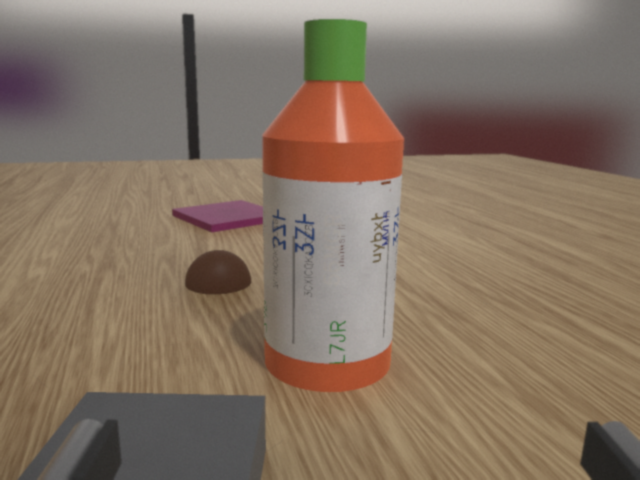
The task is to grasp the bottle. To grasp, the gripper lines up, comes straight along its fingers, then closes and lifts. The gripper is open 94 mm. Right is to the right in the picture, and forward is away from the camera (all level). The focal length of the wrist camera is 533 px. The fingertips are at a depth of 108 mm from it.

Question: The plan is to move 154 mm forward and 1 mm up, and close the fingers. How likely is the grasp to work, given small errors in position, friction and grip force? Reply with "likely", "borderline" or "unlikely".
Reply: likely

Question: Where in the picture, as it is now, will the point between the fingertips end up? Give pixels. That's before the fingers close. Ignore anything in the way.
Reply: (333, 236)

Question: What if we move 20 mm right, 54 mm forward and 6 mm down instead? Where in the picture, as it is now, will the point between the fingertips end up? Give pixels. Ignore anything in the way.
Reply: (409, 346)

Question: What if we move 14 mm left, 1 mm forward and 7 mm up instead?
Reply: (283, 407)

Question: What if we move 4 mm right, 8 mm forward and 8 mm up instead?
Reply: (372, 384)

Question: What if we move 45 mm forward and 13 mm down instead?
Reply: (342, 380)
